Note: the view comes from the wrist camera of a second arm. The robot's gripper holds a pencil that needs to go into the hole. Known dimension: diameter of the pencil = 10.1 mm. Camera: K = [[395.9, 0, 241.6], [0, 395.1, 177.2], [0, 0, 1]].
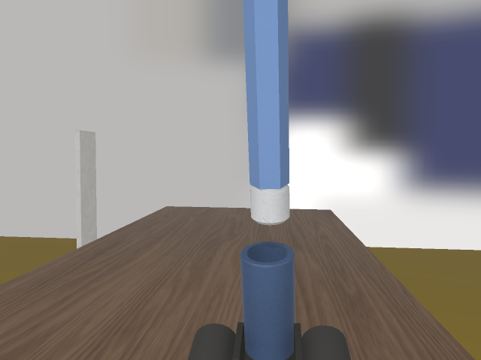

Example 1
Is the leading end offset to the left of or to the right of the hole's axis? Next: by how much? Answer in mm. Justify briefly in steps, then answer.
Leading end at (270, 219), hole at (267, 252)
Gap along the axis ≈ 10.5 mm
Pushed straight in, it lands at (271, 255)
Its miss has a component of 3.9 px to the right
Scale that way ≈ 3.69 px/mm
Offset = 3.9 / 3.69 = 1.1 mm
So: 1.1 mm right

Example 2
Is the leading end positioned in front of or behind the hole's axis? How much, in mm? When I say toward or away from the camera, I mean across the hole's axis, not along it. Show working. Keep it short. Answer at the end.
Leading end at (270, 219), hole at (267, 252)
Gap along the axis ≈ 10.5 mm
Pushed straight in, it lands at (271, 255)
Its miss has a component of 2.6 px toward the viewer
Scale that way ≈ 1.71 px/mm
Offset = 2.6 / 1.71 = 1.5 mm
So: 1.5 mm in front

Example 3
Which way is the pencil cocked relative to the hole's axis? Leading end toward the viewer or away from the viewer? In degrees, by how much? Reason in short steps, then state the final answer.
If it were straight, the pencil would be seen about 68° from end-on
It's seen about 68° from end-on
Its tail end leans 68 - 68 = 0°
So: 0°
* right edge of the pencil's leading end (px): (285, 218)
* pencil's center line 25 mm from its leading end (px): (268, 124)
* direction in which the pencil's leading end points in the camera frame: [0.04, 0.96, 0.28]
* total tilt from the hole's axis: 0°
